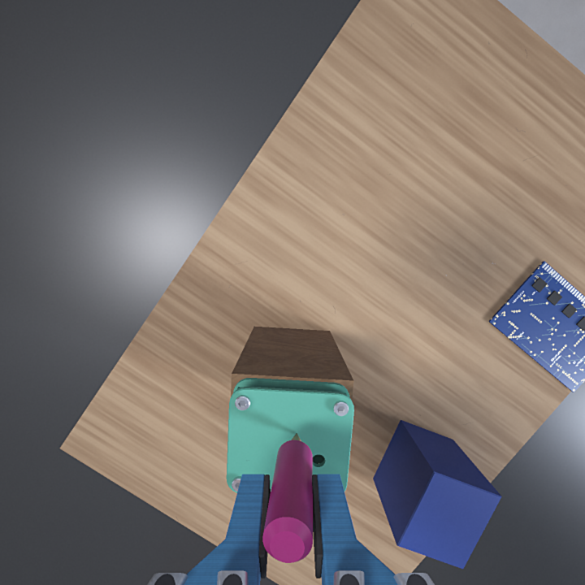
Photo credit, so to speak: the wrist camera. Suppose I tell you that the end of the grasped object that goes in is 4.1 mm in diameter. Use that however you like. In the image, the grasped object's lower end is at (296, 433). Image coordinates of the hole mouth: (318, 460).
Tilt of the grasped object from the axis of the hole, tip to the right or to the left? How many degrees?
Right, 3°

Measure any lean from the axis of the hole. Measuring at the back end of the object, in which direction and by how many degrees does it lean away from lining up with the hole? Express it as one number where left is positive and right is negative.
+3°

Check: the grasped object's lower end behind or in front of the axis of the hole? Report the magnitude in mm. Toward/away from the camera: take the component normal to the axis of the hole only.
In front, 12.5 mm

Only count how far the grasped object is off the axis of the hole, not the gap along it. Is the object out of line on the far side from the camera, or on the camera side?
On the camera side, 12.5 mm.

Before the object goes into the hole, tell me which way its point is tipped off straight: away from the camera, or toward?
Away
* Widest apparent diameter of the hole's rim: 14 px
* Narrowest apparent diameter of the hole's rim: 13 px
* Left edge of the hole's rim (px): (311, 461)
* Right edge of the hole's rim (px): (325, 460)
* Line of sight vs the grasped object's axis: 30°
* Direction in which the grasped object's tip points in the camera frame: [0.06, -0.11, 0.99]

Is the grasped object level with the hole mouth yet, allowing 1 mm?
Yes
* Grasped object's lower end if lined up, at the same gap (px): (318, 461)
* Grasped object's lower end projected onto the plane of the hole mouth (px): (296, 433)
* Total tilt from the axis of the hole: 4°
